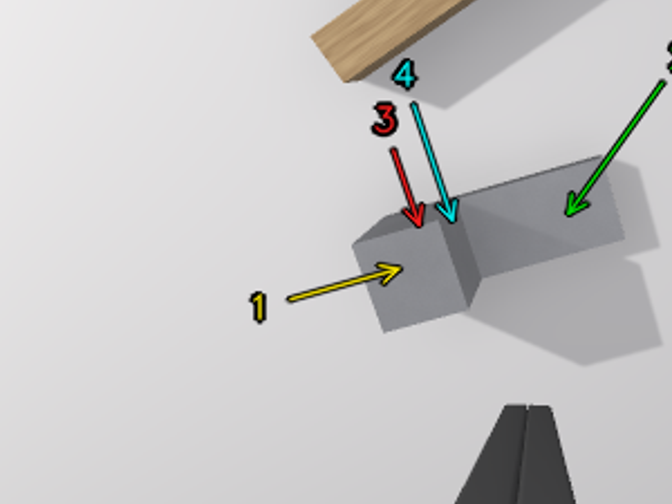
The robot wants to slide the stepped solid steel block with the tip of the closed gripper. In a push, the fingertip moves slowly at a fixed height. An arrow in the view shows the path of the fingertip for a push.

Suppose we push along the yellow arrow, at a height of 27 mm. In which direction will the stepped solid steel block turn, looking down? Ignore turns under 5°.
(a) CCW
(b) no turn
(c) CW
b
